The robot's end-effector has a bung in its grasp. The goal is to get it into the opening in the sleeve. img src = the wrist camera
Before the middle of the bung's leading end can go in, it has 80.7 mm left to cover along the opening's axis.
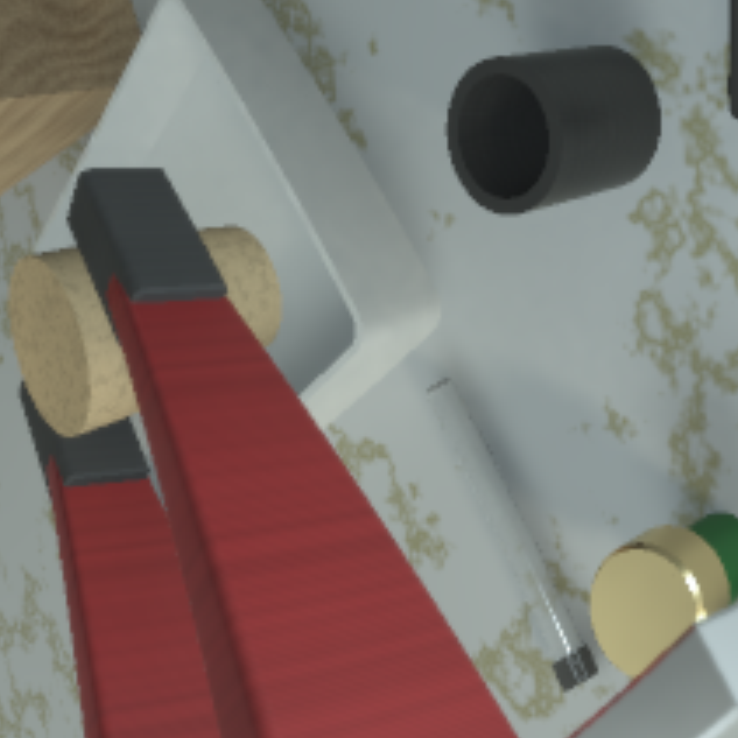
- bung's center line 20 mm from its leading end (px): [127, 323]
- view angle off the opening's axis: 39 deg
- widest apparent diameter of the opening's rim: 125 px
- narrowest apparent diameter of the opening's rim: 90 px
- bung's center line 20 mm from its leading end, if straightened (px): [129, 312]
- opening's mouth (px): [502, 136]
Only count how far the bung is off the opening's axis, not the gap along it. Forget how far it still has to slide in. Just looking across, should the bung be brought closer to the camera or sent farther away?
farther away
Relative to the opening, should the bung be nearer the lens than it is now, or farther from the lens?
Farther
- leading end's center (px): [243, 288]
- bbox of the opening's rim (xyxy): [458, 73, 548, 198]
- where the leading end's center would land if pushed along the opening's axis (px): [564, 207]
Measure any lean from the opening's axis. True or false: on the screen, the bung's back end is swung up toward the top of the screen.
False
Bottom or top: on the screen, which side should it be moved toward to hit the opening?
top
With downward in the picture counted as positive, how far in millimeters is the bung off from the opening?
+16.0 mm
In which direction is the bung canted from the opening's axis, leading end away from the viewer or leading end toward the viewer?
toward
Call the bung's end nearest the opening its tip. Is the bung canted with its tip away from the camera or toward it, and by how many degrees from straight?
Tip toward the camera, 4°
